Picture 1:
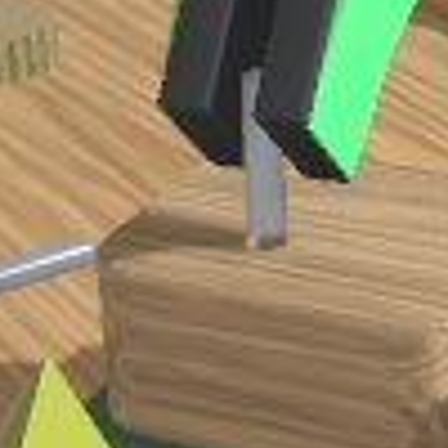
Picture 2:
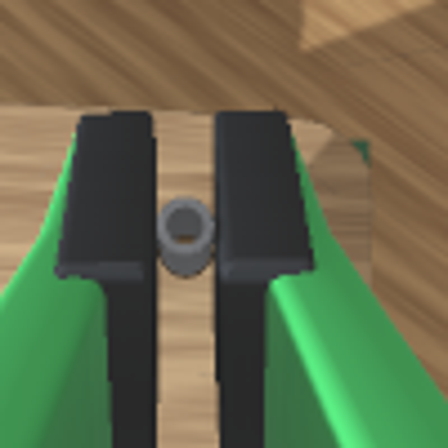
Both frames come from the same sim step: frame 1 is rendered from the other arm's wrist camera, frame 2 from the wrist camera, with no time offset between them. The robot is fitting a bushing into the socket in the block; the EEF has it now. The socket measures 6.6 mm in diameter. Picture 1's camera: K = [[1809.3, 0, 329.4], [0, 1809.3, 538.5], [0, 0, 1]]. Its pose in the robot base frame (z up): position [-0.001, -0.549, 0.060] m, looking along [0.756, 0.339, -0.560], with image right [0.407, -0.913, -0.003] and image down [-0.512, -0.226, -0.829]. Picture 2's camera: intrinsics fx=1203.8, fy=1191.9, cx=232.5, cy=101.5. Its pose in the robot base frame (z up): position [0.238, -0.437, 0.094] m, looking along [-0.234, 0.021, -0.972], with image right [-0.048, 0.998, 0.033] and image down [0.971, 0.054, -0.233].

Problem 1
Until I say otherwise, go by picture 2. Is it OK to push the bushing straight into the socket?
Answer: Yes. It's lined up and straight, so guide it straight in.
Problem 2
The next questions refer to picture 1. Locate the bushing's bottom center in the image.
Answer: [266, 227]
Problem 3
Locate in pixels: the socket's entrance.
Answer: [266, 240]
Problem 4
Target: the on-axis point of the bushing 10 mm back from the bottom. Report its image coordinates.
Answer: [264, 164]
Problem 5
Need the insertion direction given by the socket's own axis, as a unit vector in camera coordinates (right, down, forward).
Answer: [0.00, 0.83, 0.56]
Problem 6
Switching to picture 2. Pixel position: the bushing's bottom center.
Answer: [185, 250]
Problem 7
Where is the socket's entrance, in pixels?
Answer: [186, 251]
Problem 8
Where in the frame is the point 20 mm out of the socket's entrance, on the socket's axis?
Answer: [185, 231]
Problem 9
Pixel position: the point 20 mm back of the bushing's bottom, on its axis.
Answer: [185, 229]
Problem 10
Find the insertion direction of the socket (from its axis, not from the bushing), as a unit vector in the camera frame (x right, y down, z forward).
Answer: [-0.03, 0.23, 0.97]
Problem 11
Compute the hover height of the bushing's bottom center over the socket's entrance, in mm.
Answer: 2.1 mm
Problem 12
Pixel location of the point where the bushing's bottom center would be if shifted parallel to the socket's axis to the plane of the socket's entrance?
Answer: [186, 252]
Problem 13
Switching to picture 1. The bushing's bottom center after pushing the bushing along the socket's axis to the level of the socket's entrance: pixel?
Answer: [266, 240]
